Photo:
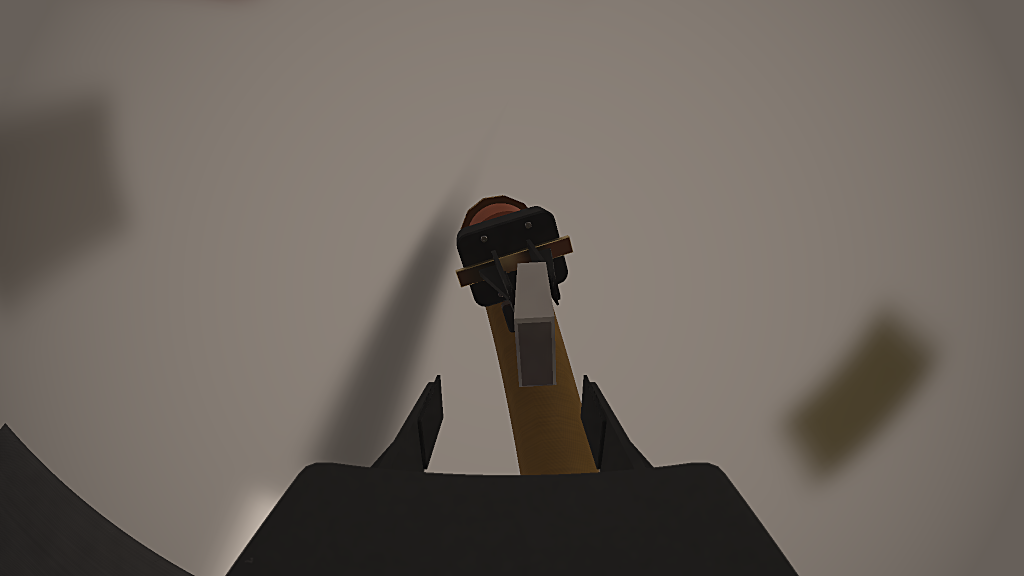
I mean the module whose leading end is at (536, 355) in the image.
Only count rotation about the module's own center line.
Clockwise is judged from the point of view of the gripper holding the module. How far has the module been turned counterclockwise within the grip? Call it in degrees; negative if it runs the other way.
12
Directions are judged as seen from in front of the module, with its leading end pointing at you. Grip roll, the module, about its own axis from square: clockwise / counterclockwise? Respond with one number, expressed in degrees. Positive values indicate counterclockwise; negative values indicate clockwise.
-12
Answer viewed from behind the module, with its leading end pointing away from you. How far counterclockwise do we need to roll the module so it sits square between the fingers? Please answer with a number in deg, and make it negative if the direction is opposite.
-12
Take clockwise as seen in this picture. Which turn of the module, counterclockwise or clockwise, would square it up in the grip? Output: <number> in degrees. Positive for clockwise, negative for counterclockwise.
-12
